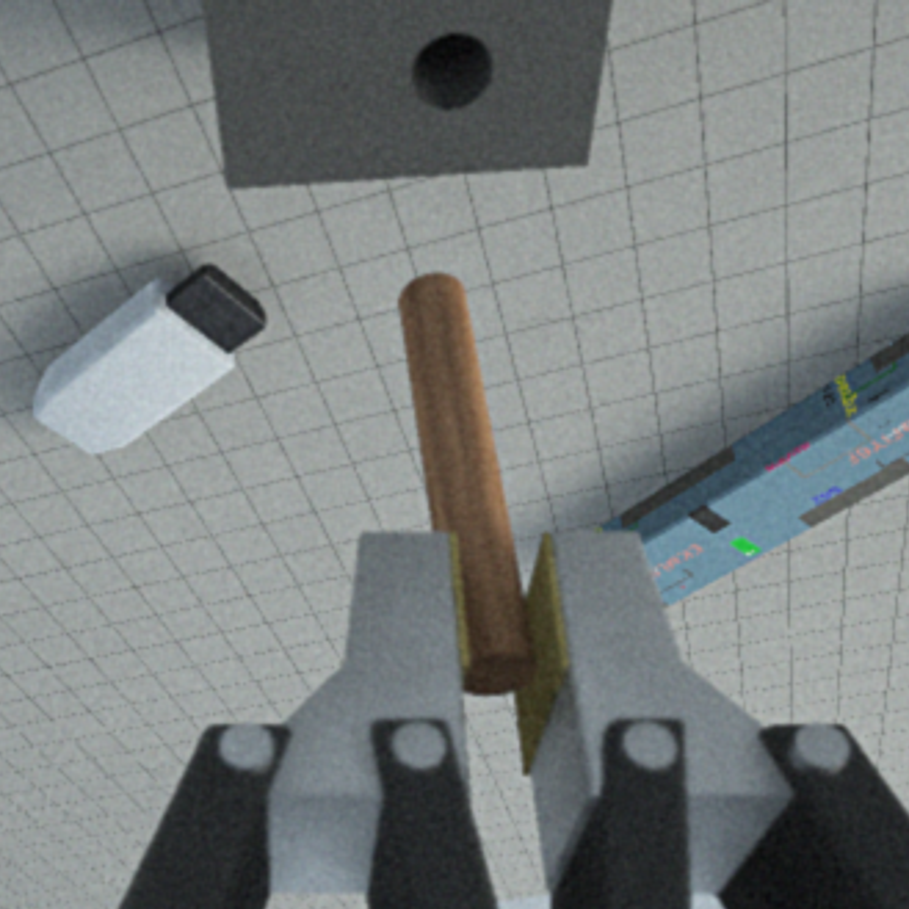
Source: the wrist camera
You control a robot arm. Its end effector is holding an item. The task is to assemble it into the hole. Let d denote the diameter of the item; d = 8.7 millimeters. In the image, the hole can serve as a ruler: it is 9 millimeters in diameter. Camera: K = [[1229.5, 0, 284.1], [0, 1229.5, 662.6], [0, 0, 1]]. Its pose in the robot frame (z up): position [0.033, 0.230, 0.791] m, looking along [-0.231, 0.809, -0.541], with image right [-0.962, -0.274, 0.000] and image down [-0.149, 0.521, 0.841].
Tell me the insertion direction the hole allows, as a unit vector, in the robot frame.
[0.00, 0.00, -1.00]
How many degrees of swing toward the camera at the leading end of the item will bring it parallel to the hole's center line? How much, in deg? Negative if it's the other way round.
-1
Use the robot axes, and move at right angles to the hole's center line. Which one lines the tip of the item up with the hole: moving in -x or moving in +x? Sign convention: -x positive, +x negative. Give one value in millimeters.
-8.8
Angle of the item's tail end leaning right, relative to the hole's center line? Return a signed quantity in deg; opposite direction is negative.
3
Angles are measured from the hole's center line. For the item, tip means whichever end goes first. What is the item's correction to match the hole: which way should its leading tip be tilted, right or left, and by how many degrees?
Right, 3 degrees
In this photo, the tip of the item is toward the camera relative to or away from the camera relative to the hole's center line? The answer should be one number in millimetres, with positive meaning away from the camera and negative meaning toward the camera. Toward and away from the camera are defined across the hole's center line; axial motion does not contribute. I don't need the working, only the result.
29.3
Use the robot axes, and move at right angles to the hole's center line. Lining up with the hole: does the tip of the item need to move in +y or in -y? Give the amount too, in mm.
-y, 28.5 mm
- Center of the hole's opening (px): [452, 72]
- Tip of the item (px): [431, 299]
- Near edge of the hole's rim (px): [448, 33]
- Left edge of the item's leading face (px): [398, 305]
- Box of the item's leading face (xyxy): [398, 272, 465, 325]
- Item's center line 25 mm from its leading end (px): [456, 444]
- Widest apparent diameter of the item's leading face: 68 px
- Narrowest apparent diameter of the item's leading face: 51 px
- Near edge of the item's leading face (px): [428, 273]
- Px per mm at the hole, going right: 9.3
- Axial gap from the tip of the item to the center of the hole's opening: 2.0 mm
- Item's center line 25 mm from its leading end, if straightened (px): [445, 443]
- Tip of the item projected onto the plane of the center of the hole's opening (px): [430, 289]
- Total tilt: 3°
